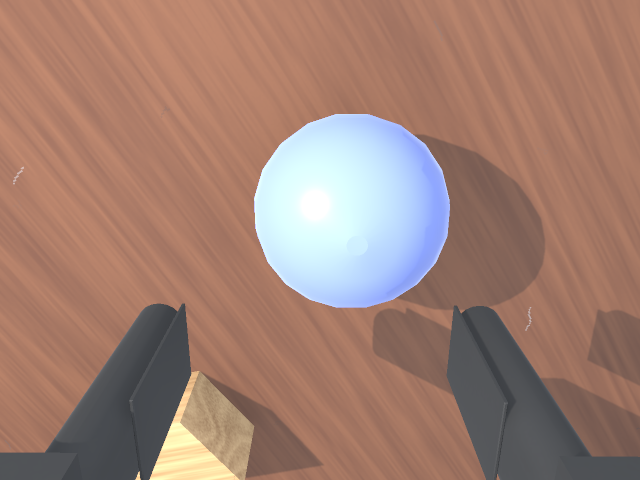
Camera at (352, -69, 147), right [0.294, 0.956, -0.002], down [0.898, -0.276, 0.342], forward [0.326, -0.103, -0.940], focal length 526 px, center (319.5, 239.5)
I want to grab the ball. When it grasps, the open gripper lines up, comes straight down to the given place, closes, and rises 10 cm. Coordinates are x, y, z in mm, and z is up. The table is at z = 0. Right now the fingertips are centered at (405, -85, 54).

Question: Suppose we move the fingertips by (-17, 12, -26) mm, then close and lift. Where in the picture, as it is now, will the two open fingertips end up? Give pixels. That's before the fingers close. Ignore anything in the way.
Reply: (235, 210) and (459, 211)

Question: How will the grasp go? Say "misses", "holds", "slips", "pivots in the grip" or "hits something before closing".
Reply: holds
